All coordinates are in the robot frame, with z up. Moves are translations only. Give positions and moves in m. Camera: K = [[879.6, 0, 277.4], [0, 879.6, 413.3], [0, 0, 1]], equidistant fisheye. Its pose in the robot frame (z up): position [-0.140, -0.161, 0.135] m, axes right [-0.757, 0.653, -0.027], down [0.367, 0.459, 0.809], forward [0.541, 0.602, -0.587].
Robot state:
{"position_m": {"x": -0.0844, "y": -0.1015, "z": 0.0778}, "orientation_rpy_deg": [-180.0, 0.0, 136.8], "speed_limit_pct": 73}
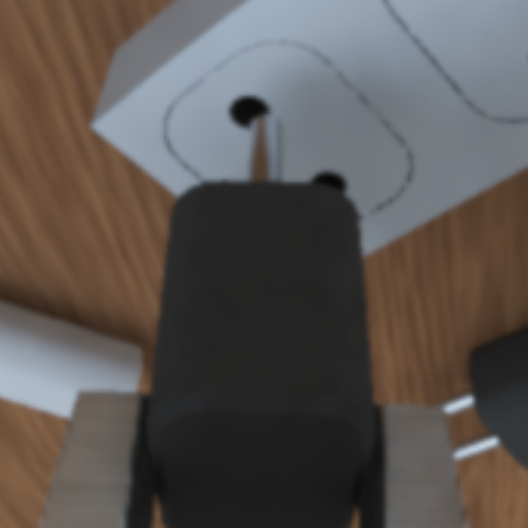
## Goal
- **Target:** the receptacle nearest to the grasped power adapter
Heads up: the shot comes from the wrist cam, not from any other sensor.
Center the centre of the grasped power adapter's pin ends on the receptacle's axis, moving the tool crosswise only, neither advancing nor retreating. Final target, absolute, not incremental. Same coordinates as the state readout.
{"x": -0.0844, "y": -0.0961, "z": 0.0778}
